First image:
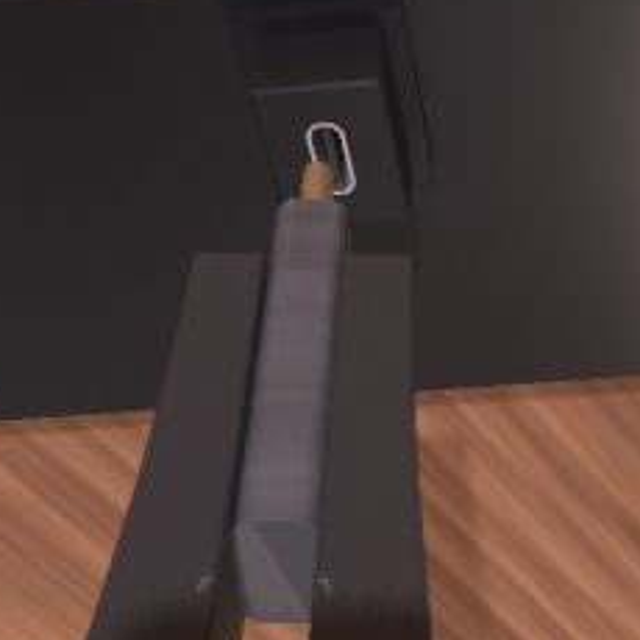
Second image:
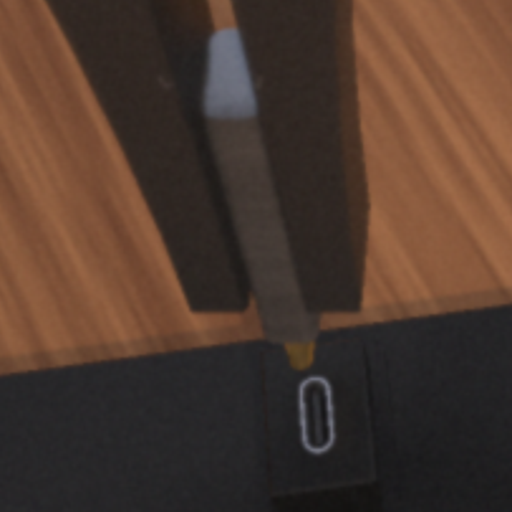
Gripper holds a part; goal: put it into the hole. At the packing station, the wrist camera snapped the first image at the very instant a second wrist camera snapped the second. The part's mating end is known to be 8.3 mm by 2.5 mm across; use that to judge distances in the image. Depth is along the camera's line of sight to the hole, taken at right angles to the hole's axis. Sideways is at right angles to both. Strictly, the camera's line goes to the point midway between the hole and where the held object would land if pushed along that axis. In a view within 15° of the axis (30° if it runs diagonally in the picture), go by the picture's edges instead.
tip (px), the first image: [319, 198]
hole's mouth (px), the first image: [331, 159]
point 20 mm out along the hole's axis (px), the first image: [316, 314]
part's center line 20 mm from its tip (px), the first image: [304, 341]
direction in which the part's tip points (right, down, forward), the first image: [0.01, -0.62, 0.78]
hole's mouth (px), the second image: [316, 414]
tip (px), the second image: [303, 339]
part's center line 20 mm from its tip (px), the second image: [278, 236]
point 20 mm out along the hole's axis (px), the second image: [288, 350]
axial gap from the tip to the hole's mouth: 10.7 mm
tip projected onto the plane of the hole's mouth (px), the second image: [318, 373]
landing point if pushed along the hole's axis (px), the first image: [327, 118]

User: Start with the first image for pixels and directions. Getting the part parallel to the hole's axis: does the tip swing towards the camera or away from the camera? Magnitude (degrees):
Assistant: 9° towards

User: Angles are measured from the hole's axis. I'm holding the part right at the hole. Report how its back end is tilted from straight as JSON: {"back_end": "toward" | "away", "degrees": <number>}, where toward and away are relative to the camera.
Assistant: {"back_end": "toward", "degrees": 9}

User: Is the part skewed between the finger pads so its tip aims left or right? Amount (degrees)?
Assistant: 0°

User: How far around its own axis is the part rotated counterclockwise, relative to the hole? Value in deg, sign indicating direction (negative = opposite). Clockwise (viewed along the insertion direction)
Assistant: -8

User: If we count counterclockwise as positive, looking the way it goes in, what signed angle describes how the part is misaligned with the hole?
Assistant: -8°

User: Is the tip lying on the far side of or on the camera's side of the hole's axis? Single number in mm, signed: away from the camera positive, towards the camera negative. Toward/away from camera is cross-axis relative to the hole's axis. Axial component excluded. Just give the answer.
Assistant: -5.1

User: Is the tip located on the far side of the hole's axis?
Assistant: no

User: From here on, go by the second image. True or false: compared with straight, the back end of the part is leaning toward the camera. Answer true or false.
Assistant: false

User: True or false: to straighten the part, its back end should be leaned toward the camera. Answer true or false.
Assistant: true
